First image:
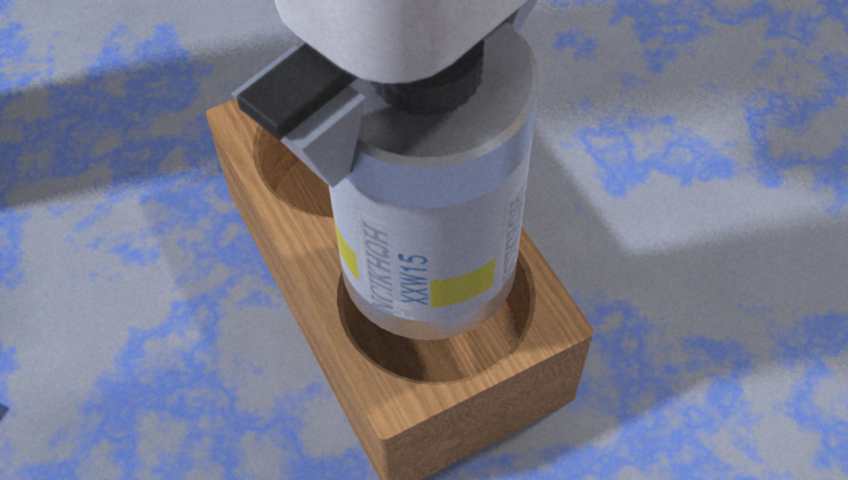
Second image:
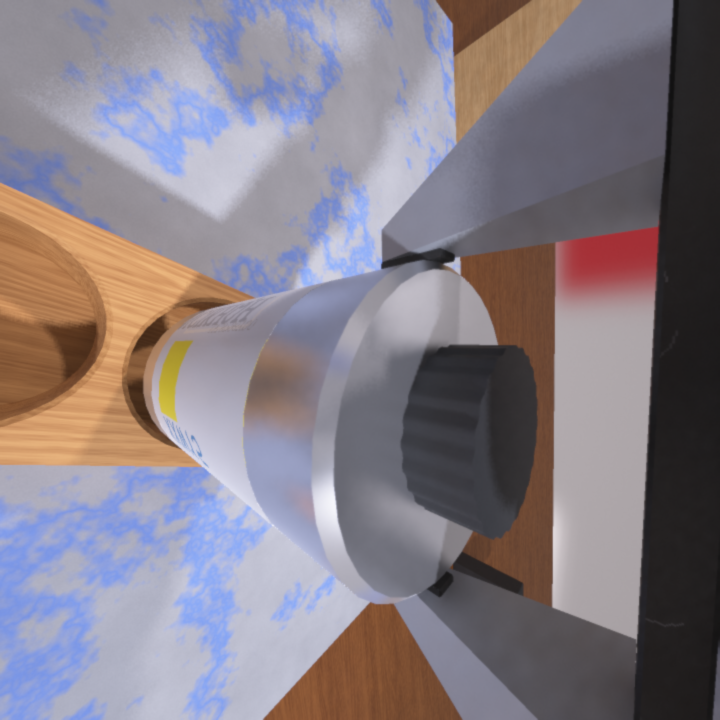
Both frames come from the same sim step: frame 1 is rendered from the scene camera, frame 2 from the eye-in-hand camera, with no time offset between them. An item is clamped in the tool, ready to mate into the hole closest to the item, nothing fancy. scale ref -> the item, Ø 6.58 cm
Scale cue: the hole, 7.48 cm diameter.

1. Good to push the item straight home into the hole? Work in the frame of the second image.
Yes. It's lined up and straight, so guide it straight in.
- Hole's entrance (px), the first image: [436, 293]
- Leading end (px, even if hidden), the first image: [429, 264]
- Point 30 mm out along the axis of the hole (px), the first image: [436, 254]
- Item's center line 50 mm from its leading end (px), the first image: [427, 189]
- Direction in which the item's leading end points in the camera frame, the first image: [0.01, 0.53, 0.85]
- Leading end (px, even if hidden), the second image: [228, 379]
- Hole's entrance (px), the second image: [218, 374]
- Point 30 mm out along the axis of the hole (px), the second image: [243, 379]
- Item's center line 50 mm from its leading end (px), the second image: [287, 392]
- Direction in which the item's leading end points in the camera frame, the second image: [-0.72, -0.04, 0.70]
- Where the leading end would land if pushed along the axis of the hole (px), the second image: [212, 376]
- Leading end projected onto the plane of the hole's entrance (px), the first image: [429, 290]
